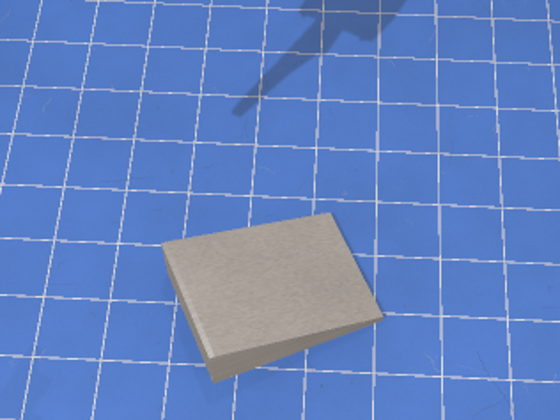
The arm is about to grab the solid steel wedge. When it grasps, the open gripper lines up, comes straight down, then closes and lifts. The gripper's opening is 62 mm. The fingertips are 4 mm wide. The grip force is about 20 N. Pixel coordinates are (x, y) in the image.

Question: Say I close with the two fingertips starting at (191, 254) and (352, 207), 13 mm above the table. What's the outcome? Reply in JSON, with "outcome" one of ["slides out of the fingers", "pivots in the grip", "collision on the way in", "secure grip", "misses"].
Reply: {"outcome": "collision on the way in"}
